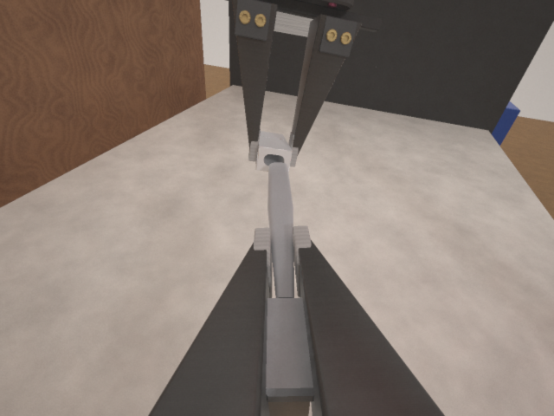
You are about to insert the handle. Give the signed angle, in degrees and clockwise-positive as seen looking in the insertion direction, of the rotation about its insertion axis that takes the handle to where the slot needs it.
+9°
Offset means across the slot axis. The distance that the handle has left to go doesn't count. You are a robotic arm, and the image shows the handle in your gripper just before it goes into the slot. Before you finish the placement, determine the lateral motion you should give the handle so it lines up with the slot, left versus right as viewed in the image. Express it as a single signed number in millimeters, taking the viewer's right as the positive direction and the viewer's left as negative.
-2 mm
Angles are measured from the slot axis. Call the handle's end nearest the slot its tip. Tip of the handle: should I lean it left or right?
Left.
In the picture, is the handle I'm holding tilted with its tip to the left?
No
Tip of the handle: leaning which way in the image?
Right
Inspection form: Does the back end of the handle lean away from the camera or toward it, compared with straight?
The back end leans 3° away from the camera.
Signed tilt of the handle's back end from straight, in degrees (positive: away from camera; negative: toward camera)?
+3°
